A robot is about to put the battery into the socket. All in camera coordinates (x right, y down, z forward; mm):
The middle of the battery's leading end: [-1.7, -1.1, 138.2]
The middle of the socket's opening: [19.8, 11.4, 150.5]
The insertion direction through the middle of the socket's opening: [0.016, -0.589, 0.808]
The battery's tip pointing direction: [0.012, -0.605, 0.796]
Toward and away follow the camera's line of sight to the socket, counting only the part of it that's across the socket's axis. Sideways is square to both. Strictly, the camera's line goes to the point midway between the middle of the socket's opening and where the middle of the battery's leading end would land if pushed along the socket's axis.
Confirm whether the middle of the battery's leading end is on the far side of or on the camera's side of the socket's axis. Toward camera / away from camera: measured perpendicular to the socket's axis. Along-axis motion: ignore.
Camera's side
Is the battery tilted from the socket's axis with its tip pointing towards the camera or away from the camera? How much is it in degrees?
1.2 degrees towards
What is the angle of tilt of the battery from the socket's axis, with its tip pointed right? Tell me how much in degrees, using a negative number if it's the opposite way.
-0.1
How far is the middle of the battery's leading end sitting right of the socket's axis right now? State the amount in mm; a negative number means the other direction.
-20
